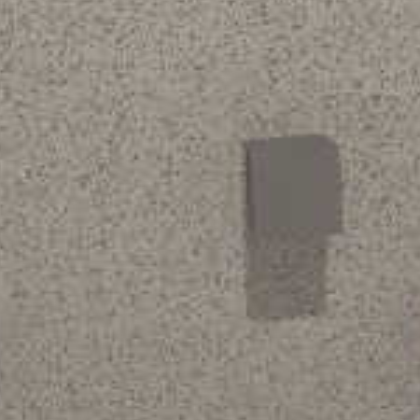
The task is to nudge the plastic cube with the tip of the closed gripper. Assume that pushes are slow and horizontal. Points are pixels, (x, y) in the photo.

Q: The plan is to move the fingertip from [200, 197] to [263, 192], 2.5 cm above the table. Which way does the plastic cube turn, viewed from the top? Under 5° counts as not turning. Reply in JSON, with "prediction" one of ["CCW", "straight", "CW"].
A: {"prediction": "straight"}
